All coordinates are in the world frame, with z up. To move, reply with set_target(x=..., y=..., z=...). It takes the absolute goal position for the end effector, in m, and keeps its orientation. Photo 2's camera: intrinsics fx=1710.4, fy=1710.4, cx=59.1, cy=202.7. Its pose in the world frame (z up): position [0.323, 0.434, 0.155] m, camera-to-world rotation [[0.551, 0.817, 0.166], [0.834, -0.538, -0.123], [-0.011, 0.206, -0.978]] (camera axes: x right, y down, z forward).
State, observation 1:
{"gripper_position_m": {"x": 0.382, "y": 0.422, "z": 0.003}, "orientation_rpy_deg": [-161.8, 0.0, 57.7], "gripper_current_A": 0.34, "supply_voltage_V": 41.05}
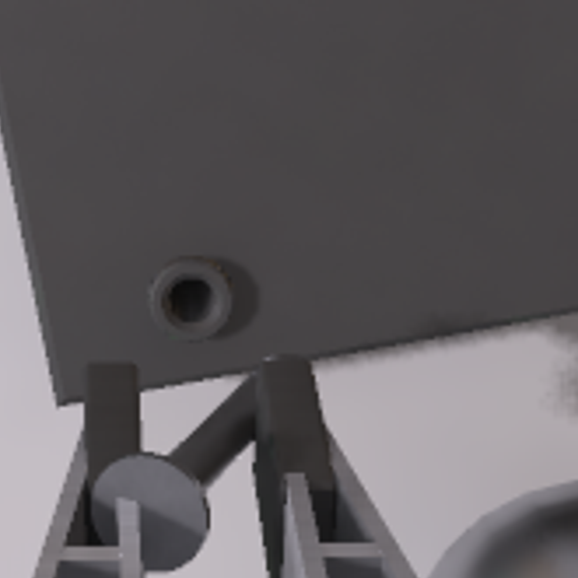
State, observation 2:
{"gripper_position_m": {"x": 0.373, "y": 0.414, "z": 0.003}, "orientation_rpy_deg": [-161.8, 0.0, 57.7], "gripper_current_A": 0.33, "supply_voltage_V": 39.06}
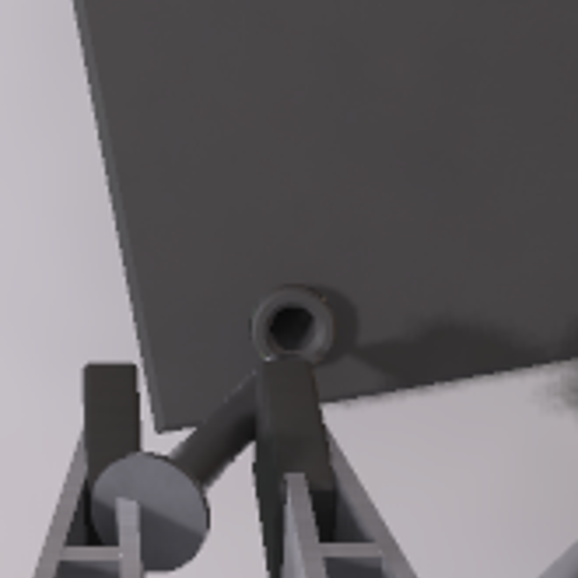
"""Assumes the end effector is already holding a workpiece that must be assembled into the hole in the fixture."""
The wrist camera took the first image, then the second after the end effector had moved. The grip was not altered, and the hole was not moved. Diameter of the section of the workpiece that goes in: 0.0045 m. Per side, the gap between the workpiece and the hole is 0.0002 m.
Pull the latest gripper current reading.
0.33 A

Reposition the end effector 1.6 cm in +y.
set_target(x=0.373, y=0.430, z=0.003)

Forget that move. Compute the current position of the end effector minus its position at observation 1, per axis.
{"x": -0.009, "y": -0.008, "z": 0.000}
